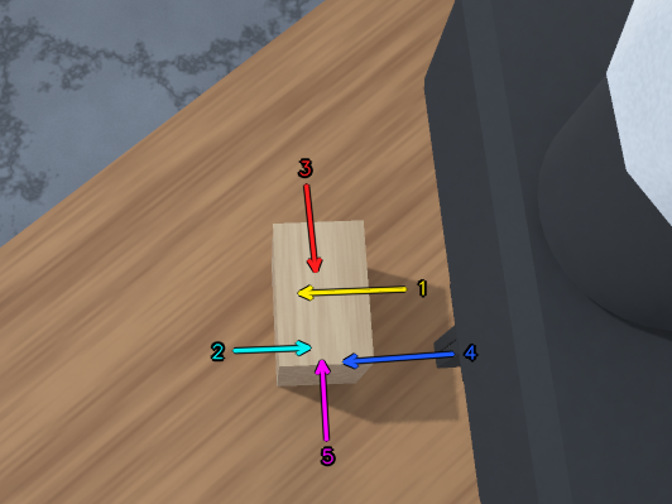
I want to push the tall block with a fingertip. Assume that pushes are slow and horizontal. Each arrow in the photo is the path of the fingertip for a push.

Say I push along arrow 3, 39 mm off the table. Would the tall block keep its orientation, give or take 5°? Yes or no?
Yes
